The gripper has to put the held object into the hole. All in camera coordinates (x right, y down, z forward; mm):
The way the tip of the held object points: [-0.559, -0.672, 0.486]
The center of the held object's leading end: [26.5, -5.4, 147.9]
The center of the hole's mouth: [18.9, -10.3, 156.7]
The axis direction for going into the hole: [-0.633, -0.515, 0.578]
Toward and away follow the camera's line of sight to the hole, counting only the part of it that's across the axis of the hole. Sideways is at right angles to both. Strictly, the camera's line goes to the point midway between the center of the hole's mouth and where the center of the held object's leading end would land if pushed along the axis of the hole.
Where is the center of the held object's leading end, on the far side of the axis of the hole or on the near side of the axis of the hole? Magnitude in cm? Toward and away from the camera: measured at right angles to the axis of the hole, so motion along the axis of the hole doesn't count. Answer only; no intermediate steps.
near side, 0.18 cm
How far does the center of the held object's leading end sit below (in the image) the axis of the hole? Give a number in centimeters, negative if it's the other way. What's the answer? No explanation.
-0.13
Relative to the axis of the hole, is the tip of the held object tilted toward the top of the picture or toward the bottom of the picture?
up
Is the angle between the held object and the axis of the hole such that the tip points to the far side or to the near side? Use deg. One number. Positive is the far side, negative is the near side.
-4
